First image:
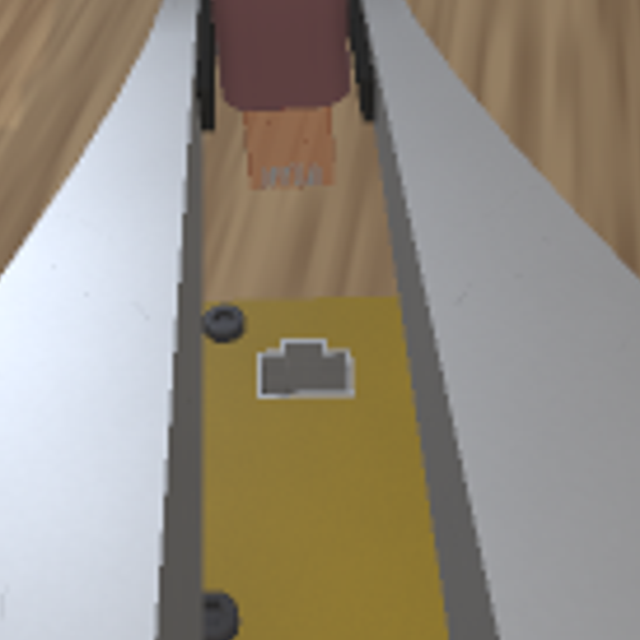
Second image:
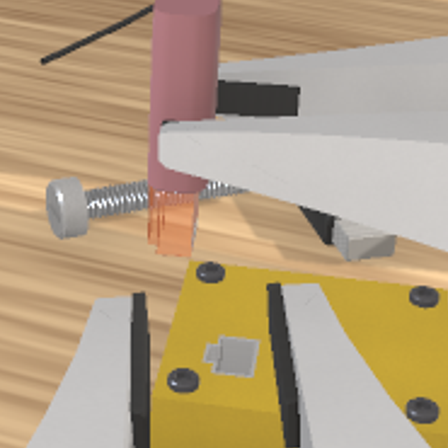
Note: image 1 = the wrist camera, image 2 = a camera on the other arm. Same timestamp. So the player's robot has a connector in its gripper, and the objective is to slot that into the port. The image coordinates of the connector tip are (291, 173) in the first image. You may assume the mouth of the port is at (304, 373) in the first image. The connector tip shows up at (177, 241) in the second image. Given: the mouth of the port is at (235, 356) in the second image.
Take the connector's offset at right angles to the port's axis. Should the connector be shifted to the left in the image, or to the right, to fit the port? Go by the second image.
It should be shifted to the right.

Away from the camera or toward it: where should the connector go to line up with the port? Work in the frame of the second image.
Toward it

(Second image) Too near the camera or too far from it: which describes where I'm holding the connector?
Too far from it.

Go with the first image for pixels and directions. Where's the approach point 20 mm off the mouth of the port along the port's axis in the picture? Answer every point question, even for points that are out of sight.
(296, 269)

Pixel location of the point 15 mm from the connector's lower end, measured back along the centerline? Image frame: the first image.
(285, 86)

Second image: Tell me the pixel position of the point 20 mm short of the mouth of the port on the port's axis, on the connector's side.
(242, 273)

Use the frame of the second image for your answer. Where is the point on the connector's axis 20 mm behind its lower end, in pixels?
(181, 149)

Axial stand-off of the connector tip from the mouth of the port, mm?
25.8 mm

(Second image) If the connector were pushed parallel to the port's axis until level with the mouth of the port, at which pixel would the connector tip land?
(172, 349)

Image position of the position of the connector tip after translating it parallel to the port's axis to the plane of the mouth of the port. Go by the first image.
(300, 305)
